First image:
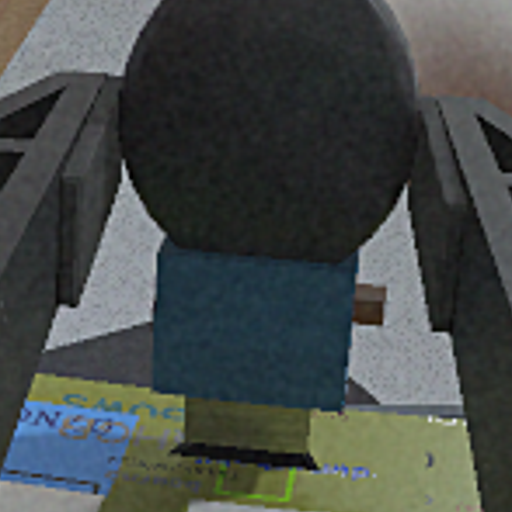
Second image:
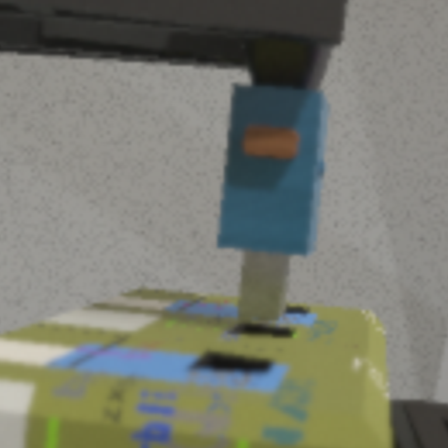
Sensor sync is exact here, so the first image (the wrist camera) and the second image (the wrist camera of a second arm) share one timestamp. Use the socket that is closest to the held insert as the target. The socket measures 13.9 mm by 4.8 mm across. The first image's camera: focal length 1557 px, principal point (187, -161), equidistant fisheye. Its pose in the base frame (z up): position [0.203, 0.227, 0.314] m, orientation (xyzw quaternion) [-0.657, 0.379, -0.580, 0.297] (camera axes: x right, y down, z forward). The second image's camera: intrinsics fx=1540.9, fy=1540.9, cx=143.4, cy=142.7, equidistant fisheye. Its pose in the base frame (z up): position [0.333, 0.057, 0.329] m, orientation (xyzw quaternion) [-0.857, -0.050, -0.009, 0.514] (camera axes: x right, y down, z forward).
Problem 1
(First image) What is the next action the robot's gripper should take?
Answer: It's lined up and straight, so guide it straight in.
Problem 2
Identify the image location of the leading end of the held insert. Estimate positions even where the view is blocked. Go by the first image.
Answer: (247, 438)
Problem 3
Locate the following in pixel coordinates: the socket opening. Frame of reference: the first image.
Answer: (247, 448)
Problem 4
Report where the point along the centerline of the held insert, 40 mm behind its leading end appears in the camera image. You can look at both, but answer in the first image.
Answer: (272, 67)
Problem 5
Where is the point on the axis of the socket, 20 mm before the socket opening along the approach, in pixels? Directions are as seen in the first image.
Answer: (260, 275)
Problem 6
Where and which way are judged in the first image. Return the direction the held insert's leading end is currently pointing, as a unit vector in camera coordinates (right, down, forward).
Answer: [-0.05, 0.99, 0.15]
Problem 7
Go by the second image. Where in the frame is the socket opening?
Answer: (264, 330)
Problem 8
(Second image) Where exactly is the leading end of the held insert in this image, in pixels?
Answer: (262, 316)
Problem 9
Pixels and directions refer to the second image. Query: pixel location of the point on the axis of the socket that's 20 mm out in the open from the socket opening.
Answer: (284, 127)
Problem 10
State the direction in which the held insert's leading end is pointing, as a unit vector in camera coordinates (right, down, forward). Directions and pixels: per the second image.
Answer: [-0.10, 0.99, -0.03]
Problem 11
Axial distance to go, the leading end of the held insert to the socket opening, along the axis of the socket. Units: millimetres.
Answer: 1.4 mm
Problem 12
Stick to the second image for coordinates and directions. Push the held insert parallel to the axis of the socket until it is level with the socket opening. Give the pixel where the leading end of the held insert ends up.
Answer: (260, 330)
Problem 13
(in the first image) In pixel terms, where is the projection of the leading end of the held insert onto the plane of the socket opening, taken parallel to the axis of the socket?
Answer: (246, 450)
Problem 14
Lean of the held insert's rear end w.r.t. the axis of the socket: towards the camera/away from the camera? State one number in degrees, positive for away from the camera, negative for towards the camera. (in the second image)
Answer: +0.1
